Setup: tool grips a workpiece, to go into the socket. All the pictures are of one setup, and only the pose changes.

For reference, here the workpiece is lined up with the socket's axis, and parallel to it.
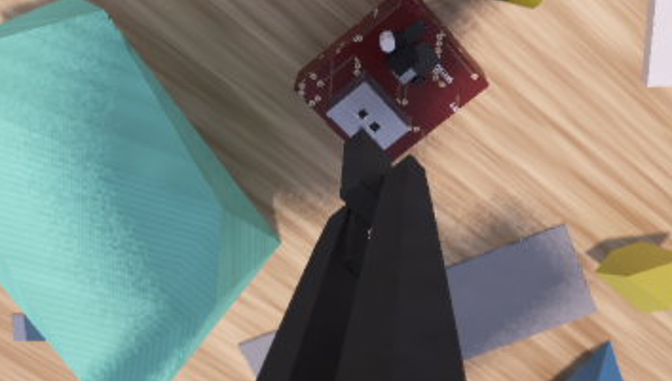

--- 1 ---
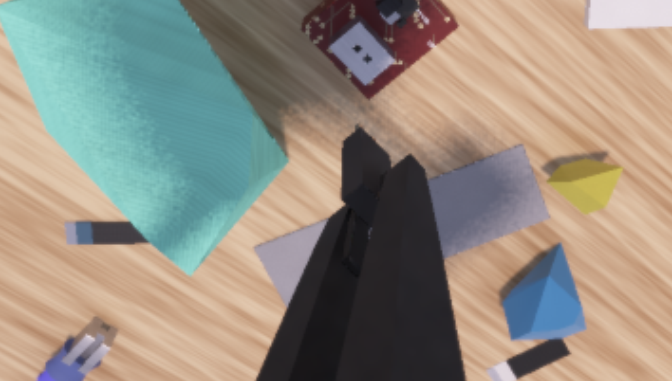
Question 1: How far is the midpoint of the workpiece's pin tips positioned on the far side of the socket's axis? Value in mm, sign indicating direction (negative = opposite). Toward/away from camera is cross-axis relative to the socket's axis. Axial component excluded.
0.0

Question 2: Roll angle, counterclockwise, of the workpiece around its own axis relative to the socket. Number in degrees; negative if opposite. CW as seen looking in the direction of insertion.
0

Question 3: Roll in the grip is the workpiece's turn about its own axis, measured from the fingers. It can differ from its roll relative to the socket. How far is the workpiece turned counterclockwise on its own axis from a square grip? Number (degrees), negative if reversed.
0
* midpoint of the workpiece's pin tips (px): (365, 132)
